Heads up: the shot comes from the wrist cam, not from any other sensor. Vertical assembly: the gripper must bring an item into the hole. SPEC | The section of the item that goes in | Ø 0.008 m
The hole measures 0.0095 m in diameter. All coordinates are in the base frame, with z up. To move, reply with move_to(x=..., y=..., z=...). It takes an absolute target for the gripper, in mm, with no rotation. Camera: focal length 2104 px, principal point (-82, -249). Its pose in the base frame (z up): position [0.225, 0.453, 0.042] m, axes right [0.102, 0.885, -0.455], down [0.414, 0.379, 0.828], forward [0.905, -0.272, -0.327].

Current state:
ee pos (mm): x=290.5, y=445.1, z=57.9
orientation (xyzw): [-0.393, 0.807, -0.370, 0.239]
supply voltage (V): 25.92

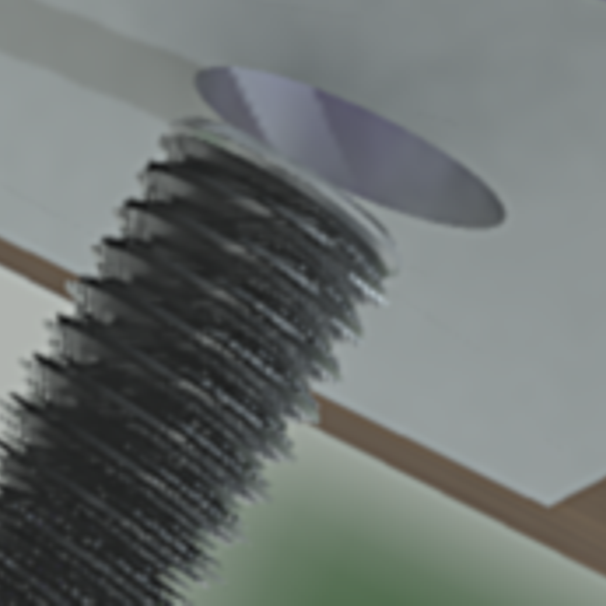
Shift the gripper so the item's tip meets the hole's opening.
move_to(x=289.1, y=446.2, z=56.4)
